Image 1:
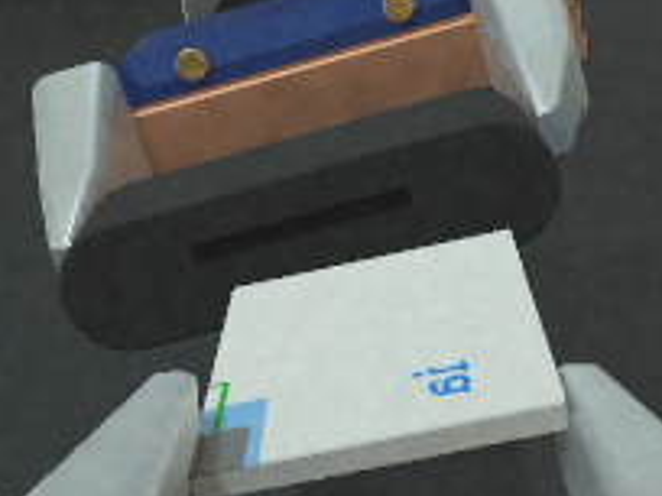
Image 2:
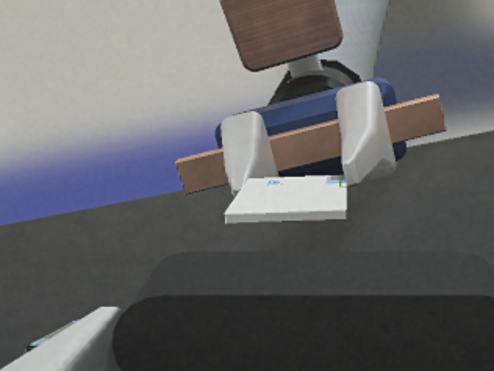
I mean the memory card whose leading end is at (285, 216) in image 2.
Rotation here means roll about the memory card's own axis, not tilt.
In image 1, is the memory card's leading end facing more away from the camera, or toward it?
away
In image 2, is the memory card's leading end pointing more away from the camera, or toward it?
toward
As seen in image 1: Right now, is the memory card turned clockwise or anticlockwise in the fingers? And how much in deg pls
anticlockwise, 12°
